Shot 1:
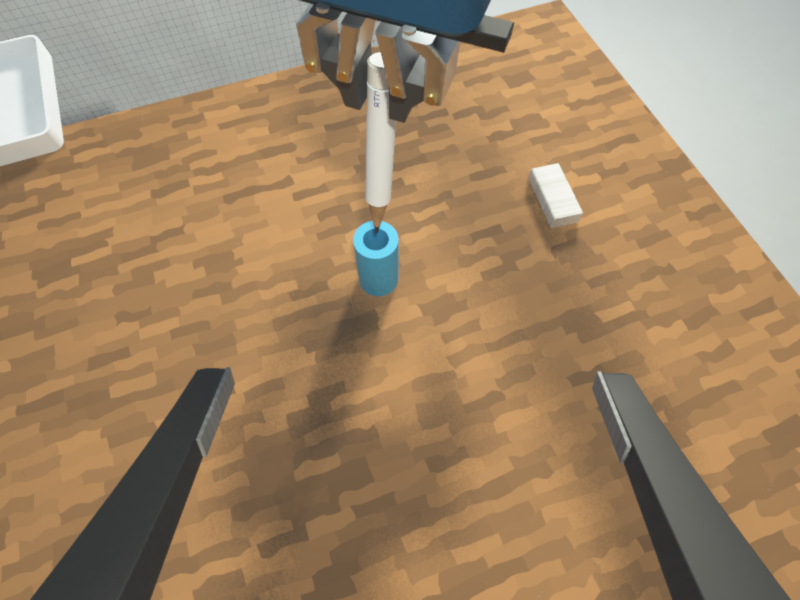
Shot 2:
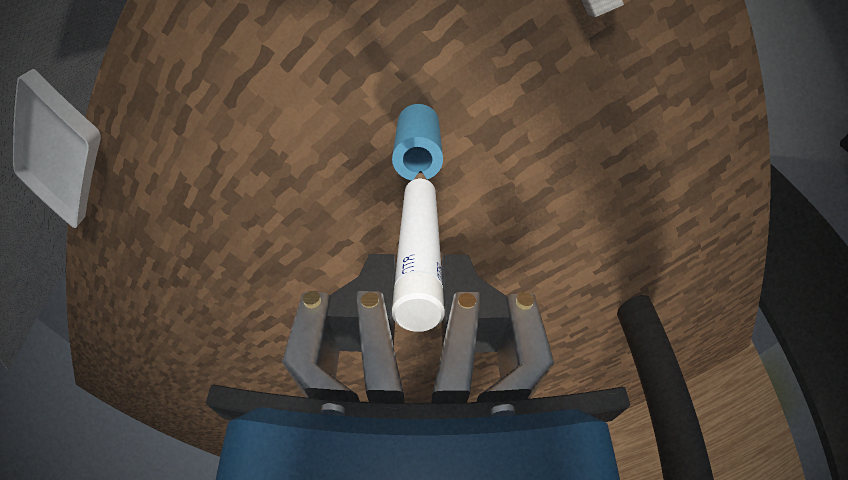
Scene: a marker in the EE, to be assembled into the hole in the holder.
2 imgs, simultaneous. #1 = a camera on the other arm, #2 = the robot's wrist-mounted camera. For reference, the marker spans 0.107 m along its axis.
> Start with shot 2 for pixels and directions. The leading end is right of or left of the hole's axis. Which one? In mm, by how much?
Right, 2 mm
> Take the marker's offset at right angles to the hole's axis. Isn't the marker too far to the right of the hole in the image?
Yes
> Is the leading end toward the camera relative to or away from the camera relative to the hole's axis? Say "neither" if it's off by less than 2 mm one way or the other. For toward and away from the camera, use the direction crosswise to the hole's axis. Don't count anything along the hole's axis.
neither
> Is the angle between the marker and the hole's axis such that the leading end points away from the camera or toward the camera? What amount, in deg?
Away, 11°
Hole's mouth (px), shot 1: (375, 239)
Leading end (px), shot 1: (376, 232)
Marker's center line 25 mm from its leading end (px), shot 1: (378, 201)
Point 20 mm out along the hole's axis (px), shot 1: (374, 220)
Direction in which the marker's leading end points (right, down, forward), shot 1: [-0.06, 0.59, 0.81]
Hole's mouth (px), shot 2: (417, 159)
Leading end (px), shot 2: (420, 172)
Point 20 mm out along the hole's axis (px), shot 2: (417, 179)
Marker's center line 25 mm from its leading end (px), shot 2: (420, 190)
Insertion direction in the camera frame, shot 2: [-0.01, -0.68, 0.74]
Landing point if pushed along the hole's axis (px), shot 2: (420, 162)
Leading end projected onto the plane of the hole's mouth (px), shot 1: (377, 242)
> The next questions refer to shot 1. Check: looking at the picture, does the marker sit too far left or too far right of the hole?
Too far right
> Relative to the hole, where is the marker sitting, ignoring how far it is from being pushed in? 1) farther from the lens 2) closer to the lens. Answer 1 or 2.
2
